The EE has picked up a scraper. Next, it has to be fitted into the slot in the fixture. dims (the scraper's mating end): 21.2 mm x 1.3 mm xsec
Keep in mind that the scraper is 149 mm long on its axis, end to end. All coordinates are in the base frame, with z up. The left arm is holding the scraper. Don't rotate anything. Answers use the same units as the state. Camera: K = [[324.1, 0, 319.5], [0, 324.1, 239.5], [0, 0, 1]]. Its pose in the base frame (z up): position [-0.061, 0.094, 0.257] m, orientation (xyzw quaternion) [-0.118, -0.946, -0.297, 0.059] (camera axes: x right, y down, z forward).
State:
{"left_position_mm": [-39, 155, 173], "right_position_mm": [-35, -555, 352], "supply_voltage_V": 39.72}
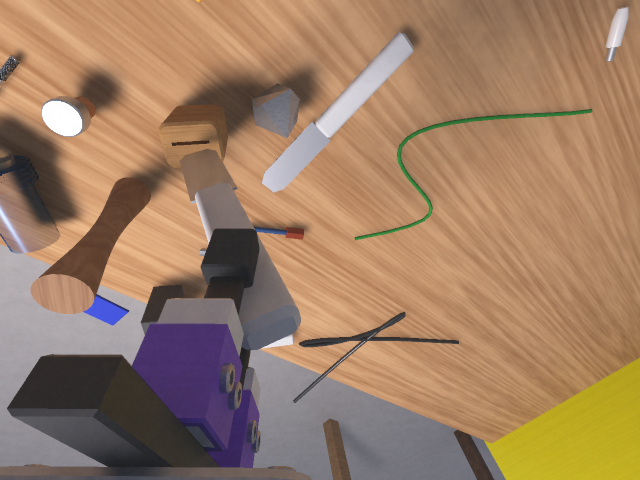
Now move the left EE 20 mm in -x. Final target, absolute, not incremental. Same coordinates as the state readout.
[-59, 155, 173]
